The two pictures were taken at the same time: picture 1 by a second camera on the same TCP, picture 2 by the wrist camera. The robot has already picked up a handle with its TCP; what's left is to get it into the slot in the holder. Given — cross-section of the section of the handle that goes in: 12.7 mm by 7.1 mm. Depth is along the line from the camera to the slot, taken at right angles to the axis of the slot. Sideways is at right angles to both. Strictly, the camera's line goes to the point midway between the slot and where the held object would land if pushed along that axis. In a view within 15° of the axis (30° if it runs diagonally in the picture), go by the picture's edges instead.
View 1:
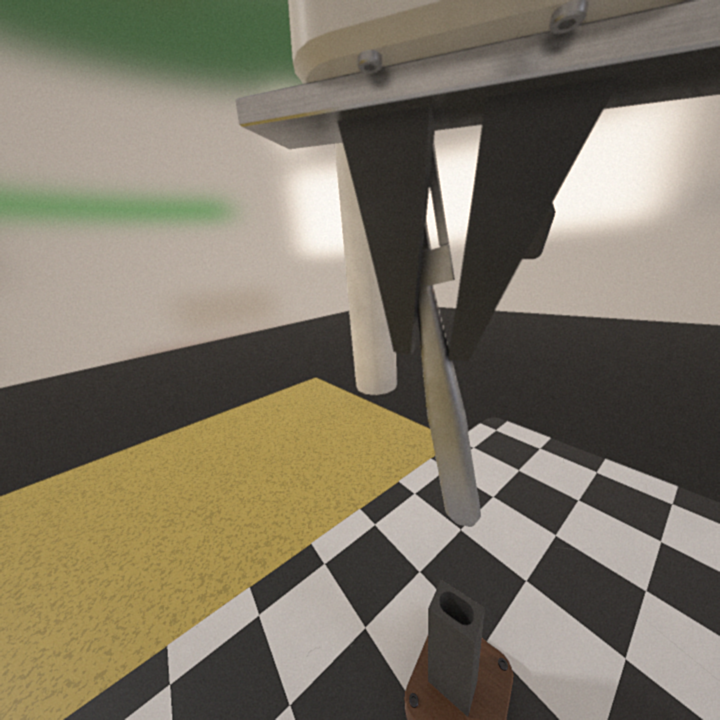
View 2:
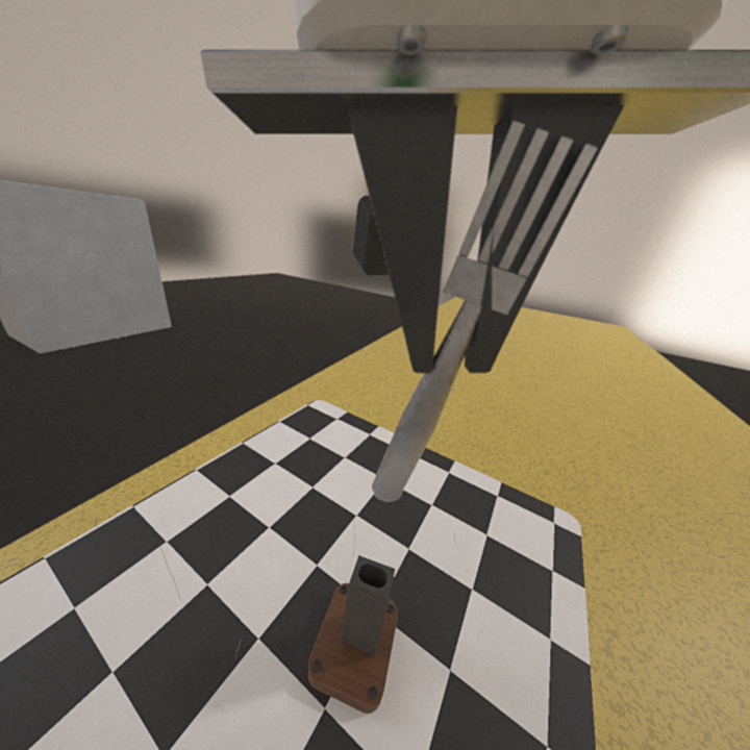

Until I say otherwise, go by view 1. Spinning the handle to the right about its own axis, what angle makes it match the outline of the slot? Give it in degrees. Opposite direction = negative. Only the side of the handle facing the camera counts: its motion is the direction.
-6
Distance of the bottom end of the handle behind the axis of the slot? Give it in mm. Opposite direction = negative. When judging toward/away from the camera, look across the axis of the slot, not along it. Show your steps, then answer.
View 1: leading end at (464,521), slot at (456,607)
View 2: leading end at (383,496), slot at (372,575)
Let g be the gap along the axis, d the offset away from view 1's camera, and s the offset to the right in view 1
s ≈ 1.4 mm
In view 1 it looks 25.4 mm out along the axis: 0.49 g + 0.87 d - 0.01 s = 25.4
In view 2 it looks 27.9 mm out along the axis: 0.49 g - 0.86 d - 0.15 s = 27.9
Solving: g = 54.6 mm, d = -1.6 mm
Final answer: -1.6
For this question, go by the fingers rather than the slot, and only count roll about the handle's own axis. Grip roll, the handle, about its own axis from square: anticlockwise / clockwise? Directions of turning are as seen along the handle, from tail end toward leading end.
Clockwise
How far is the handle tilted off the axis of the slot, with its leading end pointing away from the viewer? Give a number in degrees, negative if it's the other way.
-4
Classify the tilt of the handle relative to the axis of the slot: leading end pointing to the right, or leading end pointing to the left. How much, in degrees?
Right, 10°
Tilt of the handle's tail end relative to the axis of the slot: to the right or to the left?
Left
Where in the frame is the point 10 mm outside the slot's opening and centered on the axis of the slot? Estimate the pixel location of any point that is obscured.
(456,592)
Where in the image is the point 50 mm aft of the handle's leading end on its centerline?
(442,397)
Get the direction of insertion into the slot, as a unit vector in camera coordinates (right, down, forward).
[0.09, 0.94, 0.33]
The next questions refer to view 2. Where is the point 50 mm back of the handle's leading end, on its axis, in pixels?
(426,405)
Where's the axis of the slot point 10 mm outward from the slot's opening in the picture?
(375,563)
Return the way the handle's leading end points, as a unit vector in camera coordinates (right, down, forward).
[-0.28, 0.83, 0.49]
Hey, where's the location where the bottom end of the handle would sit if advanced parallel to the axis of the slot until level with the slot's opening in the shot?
(370,571)
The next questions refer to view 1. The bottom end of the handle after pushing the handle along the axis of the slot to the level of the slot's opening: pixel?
(459,613)
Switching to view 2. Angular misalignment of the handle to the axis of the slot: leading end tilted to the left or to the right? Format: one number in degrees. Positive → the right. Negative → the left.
-11
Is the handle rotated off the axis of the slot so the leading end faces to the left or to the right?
Left
